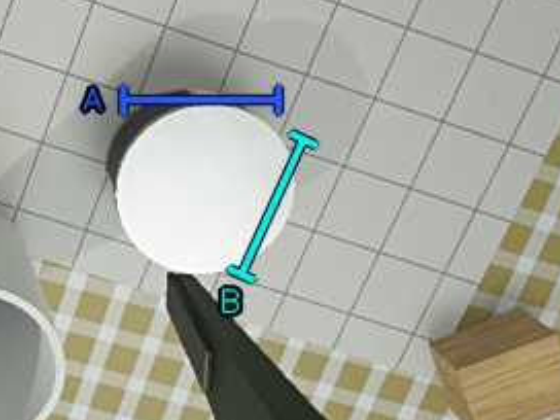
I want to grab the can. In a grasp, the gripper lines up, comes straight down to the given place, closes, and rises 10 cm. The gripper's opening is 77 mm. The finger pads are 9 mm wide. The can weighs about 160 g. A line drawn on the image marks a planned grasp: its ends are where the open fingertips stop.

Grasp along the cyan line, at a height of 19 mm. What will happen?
It slips out as the fingers close.
